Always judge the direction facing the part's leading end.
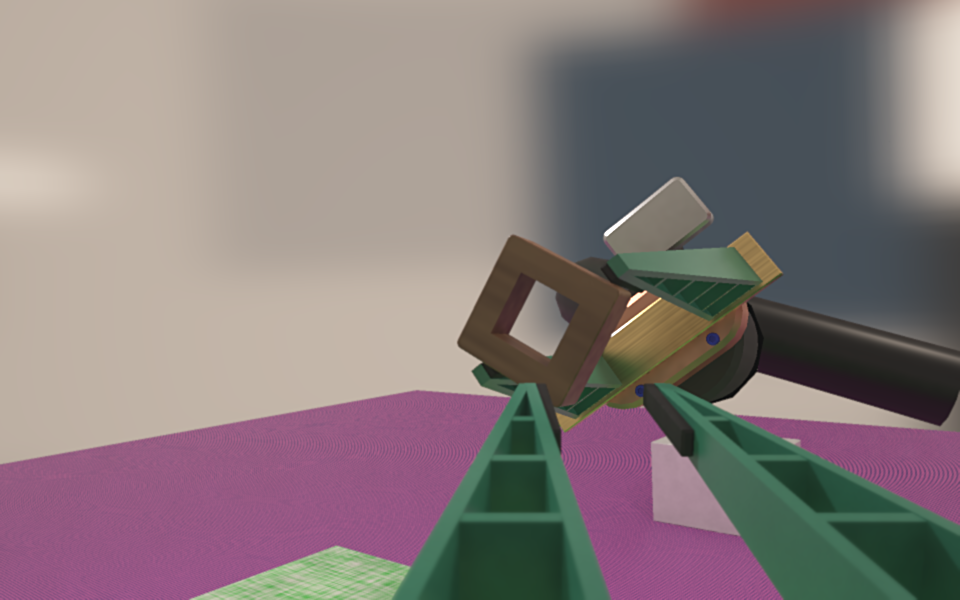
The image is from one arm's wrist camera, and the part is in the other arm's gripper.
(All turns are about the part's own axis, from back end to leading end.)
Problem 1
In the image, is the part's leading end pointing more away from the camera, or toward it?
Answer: toward
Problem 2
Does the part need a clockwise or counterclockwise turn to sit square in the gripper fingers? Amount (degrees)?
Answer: clockwise, 24.8 deg
